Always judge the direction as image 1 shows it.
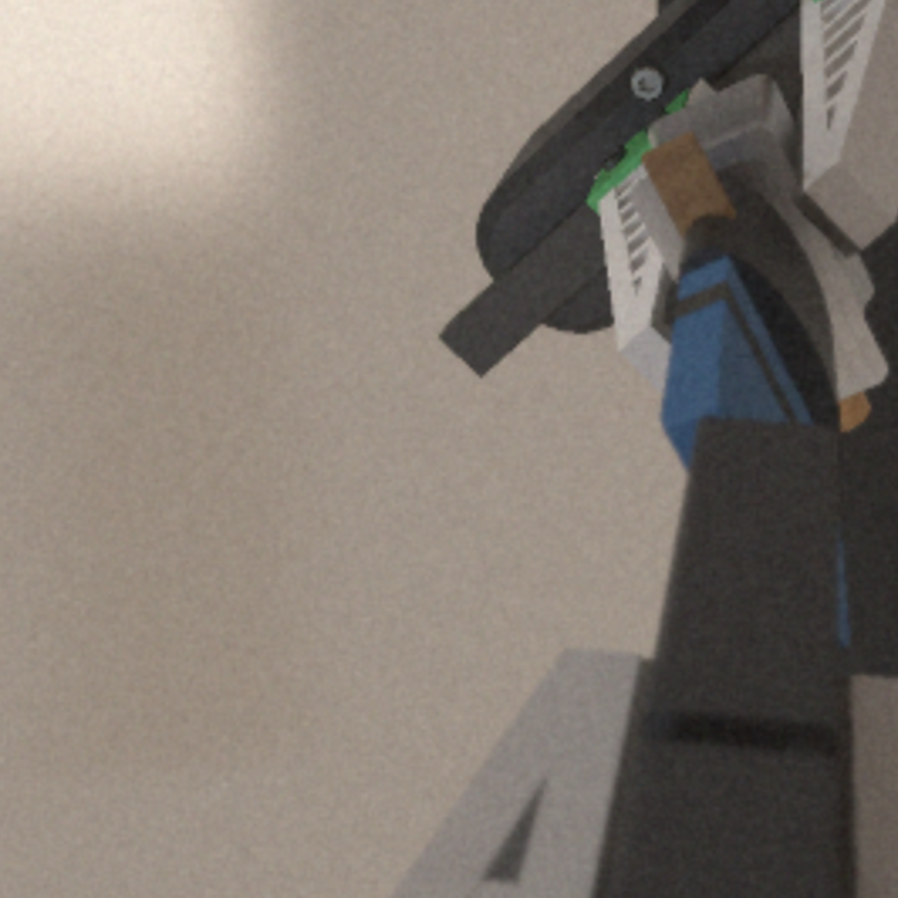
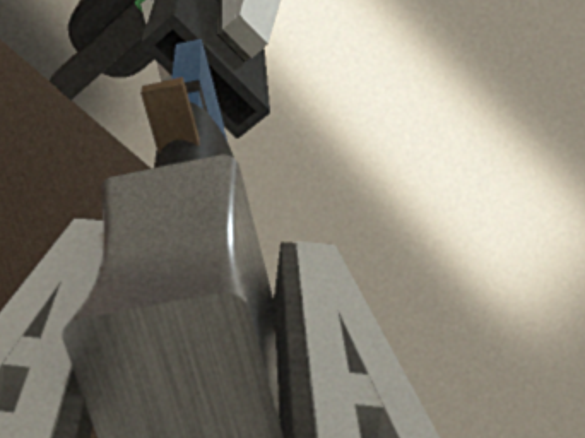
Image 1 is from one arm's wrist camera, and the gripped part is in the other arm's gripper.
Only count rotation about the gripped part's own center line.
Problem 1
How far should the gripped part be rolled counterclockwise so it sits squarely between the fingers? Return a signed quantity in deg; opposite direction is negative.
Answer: 18
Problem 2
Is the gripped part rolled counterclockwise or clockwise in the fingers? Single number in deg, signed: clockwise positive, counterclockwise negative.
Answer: 18
